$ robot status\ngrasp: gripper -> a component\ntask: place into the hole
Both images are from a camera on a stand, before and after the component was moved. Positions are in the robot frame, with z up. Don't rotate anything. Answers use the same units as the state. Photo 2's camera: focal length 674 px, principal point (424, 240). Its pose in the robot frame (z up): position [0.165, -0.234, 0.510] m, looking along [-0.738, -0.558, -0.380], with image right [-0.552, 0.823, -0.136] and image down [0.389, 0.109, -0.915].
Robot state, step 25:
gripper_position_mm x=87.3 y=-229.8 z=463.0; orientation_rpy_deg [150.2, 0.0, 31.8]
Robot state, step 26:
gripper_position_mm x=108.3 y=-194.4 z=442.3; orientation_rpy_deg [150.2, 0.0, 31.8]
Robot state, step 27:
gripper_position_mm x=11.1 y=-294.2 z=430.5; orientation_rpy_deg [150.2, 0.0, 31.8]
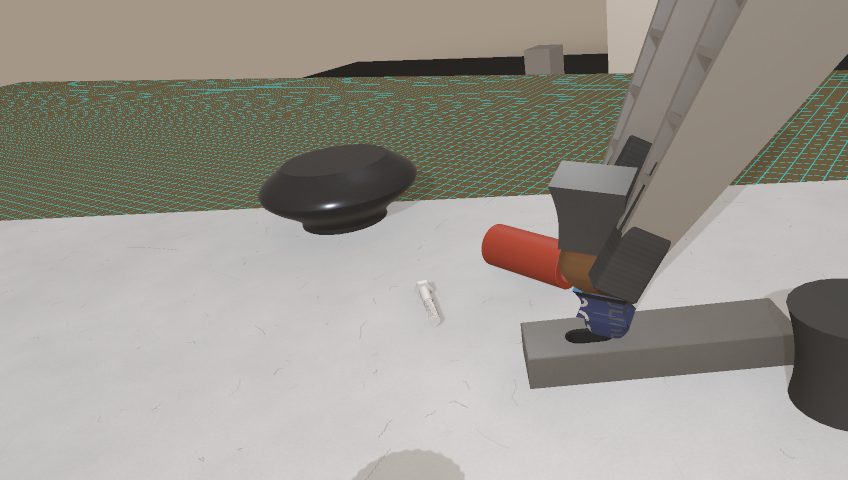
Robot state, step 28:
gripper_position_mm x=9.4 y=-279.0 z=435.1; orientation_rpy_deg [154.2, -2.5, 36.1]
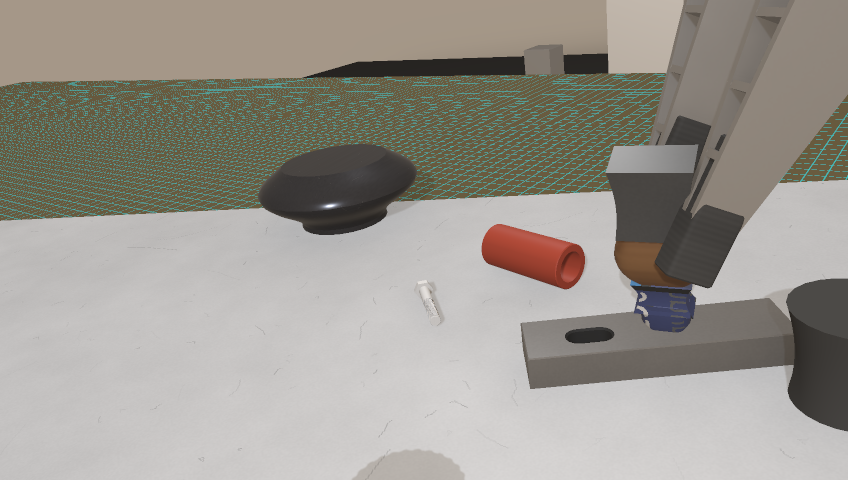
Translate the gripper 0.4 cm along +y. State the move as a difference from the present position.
x=0.0 y=4.0 z=0.0

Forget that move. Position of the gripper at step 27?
x=11.1 y=-294.2 z=430.5
